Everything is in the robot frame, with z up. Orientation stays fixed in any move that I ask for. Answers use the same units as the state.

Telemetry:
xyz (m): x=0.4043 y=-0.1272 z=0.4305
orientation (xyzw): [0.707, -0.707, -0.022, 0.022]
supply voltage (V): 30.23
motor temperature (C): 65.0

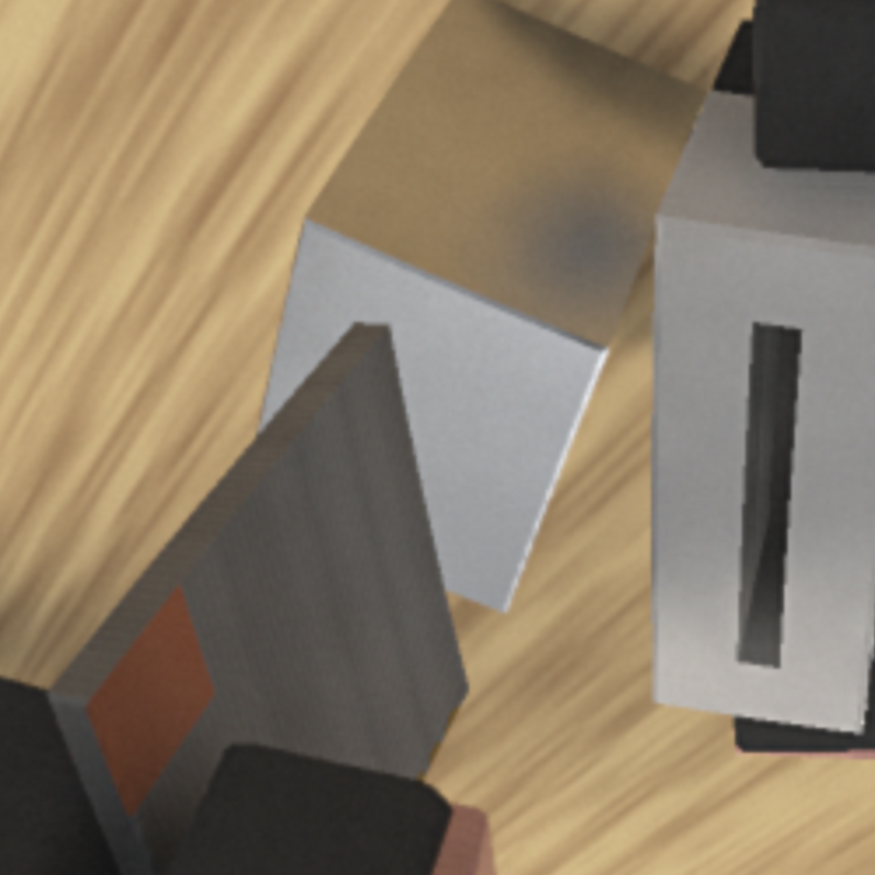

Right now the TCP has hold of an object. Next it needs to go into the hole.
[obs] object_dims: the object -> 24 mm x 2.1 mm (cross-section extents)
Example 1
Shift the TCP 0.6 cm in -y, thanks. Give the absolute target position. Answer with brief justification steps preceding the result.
Now at x=0.4043 y=-0.1272 z=0.4305
Move by x=0.0000 y=-0.0060 z=0.0000
x: 0.4043 + 0.0000 = 0.4043
y: -0.1272 - 0.0060 = -0.1332
z: 0.4305 + 0.0000 = 0.4305
=> x=0.4043 y=-0.1332 z=0.4305
